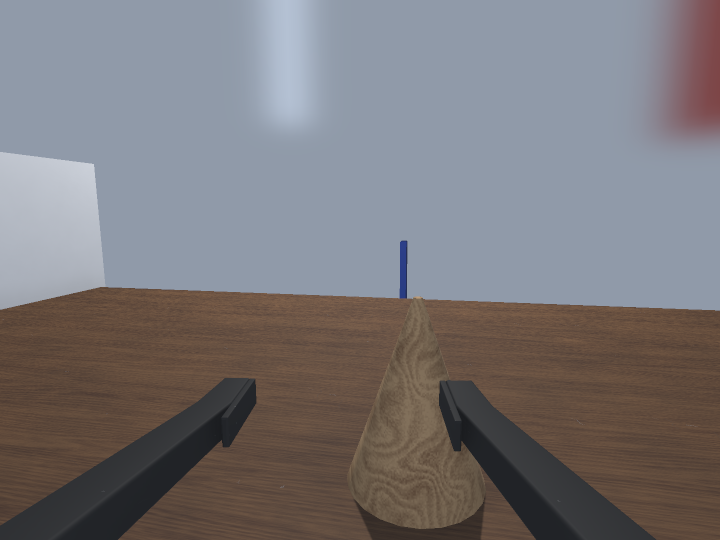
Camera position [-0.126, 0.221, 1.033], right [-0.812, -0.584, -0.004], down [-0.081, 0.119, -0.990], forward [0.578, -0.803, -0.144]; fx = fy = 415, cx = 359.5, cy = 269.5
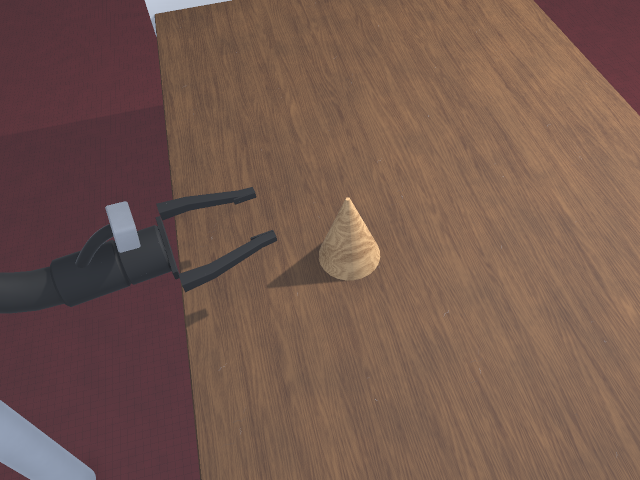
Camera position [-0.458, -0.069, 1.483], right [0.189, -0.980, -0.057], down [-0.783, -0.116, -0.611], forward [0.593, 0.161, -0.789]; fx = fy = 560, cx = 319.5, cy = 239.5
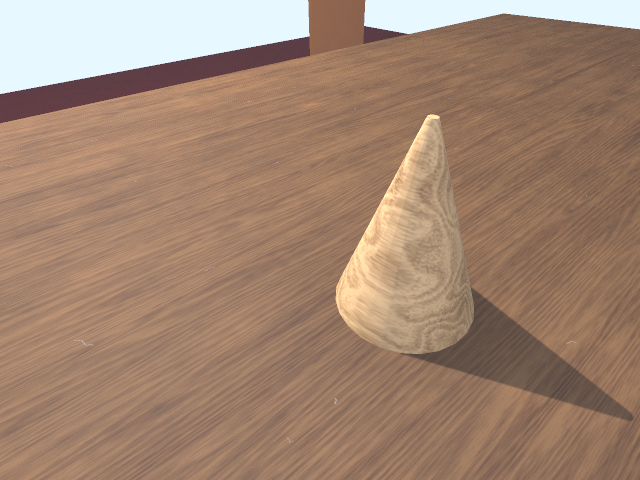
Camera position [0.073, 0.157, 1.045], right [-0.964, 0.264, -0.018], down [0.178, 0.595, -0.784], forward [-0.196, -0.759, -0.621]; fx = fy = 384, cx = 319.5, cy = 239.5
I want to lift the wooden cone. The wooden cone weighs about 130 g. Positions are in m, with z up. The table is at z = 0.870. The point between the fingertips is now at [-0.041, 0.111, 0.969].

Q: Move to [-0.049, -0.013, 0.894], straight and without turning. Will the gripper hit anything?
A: Yes.
